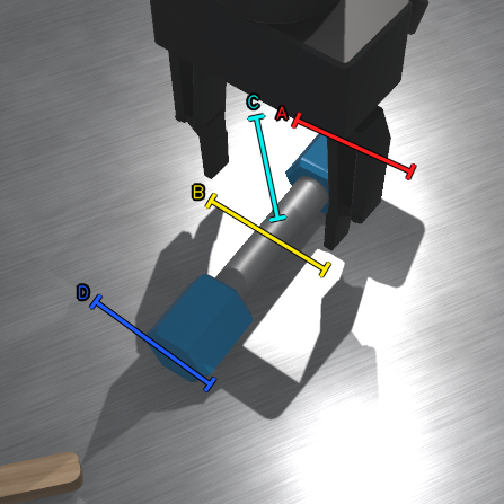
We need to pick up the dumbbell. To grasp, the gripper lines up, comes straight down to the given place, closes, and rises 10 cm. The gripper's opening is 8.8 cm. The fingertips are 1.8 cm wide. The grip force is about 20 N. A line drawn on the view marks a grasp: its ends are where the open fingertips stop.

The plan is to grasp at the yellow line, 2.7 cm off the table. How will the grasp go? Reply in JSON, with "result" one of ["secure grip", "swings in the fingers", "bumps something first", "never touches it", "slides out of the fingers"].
{"result": "slides out of the fingers"}
